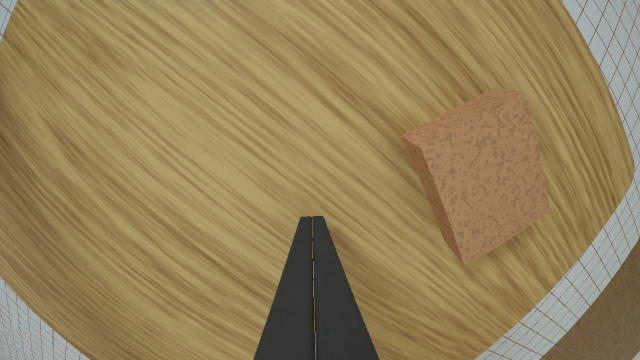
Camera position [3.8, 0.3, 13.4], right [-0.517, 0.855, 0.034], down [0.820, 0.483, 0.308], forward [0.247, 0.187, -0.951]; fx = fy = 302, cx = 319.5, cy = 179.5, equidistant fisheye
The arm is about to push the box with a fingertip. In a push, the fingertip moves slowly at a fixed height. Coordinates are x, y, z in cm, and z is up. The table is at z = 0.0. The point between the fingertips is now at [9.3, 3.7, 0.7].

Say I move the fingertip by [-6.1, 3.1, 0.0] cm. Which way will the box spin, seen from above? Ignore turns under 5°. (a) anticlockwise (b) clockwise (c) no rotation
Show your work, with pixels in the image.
The push goes from [312, 227] to [437, 151].
In the image, it goes mostly right.
The center of mass is at [483, 175]. Projected to the push's height, it's at [476, 171].
The push's line passes above the center of mass.
Pushing right, above the center of mass, turns it clockwise.
Answer: b
